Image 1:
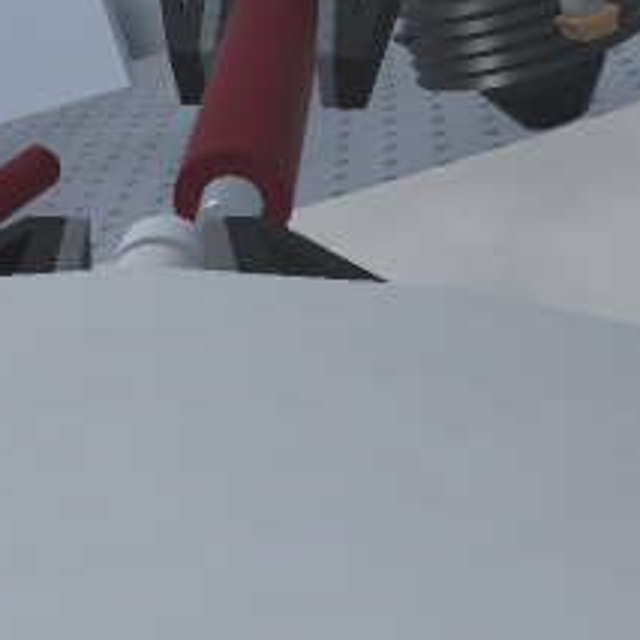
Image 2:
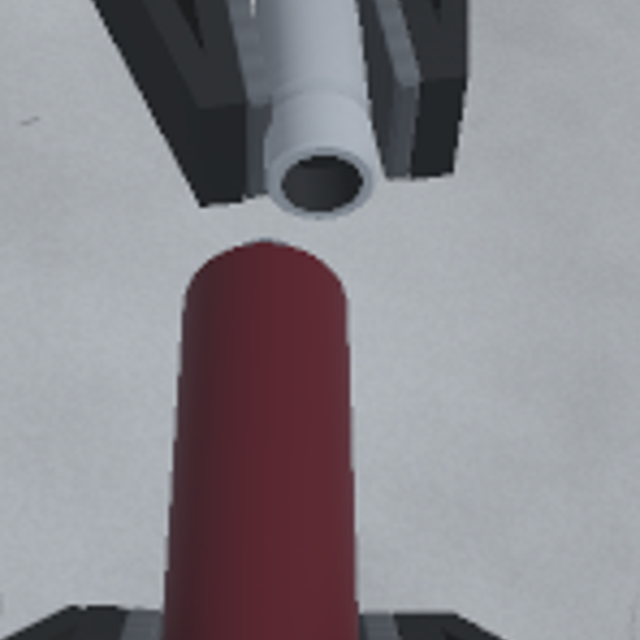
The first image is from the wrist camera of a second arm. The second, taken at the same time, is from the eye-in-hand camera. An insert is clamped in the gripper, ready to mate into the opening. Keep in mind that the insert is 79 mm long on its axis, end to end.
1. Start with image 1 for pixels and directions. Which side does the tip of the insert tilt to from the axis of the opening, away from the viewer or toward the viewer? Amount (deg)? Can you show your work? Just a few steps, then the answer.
Tip at (225, 227)
50 mm back along its center line: (276, 22)
If it were straight, that would be at (255, 89)
The difference has a component of 72.3 px toward the viewer
At about 7.5 px/mm, that's 72.3 / 7.5 = 9.6 mm
Its tail end leans asin(9.6 / 50) = 11° that way, so its tip points away from the viewer
So: 11 degrees away

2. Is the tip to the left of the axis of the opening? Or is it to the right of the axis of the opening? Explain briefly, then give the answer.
Tip at (225, 227), opening at (166, 257)
Gap along the axis ≈ 8.6 mm
Pushed straight in, it lands at (218, 261)
Its miss has a component of 51.1 px to the right
Scale that way ≈ 10.92 px/mm
Offset = 51.1 / 10.92 = 4.7 mm
So: right
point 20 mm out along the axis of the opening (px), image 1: (188, 185)
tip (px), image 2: (266, 269)
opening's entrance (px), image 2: (322, 184)
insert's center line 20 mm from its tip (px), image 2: (263, 446)
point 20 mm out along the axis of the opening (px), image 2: (339, 382)
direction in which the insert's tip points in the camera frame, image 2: [0.02, -0.56, 0.83]
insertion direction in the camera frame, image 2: [-0.03, -0.70, 0.71]
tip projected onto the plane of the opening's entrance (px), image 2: (261, 188)

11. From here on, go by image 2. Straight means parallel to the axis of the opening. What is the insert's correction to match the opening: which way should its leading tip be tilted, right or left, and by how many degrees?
Left, 2 degrees

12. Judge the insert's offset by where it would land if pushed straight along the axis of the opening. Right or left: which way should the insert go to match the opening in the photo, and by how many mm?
Right, 4.8 mm

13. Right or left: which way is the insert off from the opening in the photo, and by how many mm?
Left, 4.8 mm
